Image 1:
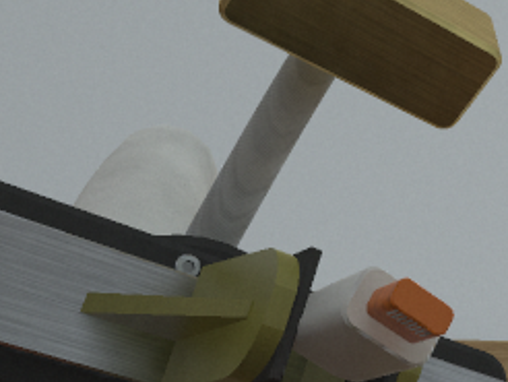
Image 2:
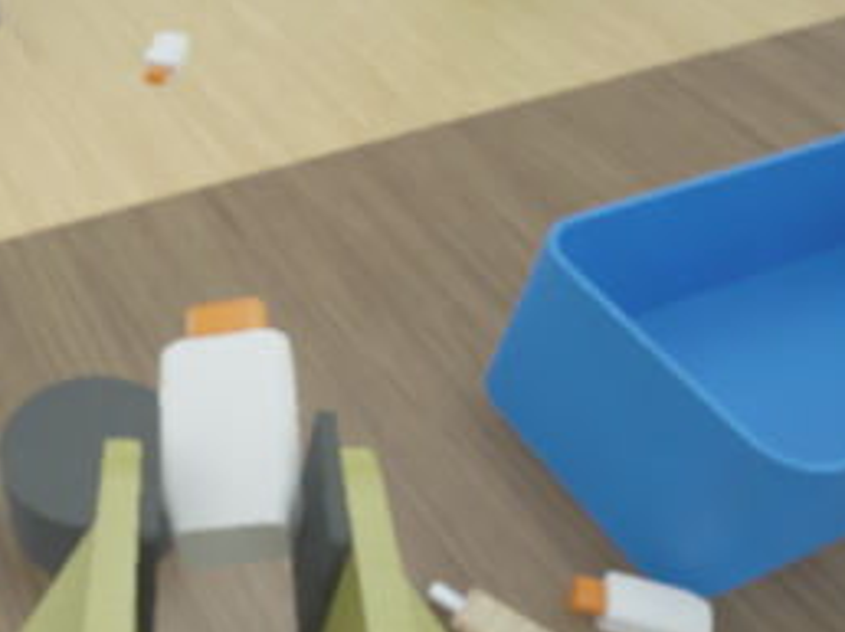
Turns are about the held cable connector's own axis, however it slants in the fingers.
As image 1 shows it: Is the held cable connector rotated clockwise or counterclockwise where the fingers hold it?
clockwise

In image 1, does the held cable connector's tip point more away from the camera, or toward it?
toward

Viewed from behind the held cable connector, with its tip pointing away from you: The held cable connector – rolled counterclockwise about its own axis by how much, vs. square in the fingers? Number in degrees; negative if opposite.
+14
